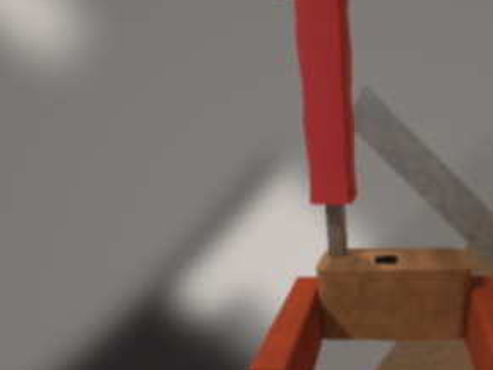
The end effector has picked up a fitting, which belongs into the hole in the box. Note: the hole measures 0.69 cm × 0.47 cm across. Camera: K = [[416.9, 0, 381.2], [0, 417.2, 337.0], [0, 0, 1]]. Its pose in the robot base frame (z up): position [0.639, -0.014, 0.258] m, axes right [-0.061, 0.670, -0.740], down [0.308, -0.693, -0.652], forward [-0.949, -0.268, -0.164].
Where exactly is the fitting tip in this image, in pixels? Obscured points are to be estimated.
(338, 252)
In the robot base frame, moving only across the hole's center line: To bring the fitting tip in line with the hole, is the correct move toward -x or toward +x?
+x
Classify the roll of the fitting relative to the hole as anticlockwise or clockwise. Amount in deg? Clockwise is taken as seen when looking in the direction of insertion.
Can't tell exactly from this view: somewhere between 23° clockwise and 7° anticlockwise. I'd look again from closer, or from another side.
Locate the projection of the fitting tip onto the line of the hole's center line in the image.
(386, 258)
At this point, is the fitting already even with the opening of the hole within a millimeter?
Yes
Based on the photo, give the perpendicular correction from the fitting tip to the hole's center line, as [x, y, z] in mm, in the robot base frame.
[4.9, 7.1, -8.8]
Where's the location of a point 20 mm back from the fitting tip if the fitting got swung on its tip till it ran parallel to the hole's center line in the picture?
(332, 158)
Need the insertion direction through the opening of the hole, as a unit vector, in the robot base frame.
[-0.14, -0.73, -0.67]
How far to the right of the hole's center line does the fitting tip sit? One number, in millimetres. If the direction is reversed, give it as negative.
-11
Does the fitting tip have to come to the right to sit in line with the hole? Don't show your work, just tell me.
Yes
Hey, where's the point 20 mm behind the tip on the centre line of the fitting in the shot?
(332, 158)
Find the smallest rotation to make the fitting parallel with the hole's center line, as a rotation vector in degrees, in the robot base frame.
[0, 0, 0]
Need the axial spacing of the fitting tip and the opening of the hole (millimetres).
0 mm
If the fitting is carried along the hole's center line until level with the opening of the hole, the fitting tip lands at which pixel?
(338, 253)
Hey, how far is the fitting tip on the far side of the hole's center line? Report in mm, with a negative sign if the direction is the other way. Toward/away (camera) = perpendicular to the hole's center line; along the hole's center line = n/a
6
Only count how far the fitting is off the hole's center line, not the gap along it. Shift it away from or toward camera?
Toward
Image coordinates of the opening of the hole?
(386, 259)
